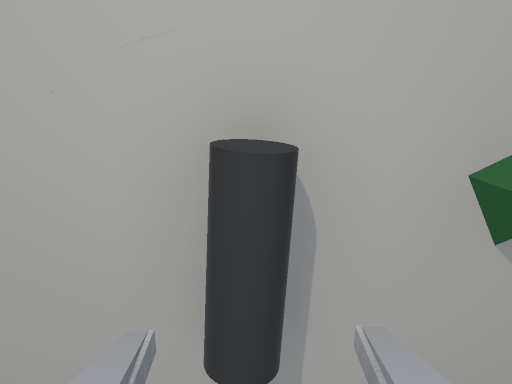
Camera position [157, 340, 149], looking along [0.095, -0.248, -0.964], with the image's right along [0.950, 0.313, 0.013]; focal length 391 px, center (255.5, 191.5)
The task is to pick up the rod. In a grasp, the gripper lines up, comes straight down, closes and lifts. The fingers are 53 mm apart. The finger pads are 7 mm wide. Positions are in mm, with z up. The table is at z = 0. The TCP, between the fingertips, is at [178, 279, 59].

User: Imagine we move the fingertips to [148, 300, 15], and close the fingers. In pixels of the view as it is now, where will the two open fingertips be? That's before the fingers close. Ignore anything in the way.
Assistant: [117, 189] and [267, 186]

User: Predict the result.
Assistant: A finger hits the rod on the way in.

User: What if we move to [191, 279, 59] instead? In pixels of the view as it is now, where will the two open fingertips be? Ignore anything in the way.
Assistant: [201, 352] and [397, 348]

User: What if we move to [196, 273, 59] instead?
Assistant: [216, 374] and [408, 370]
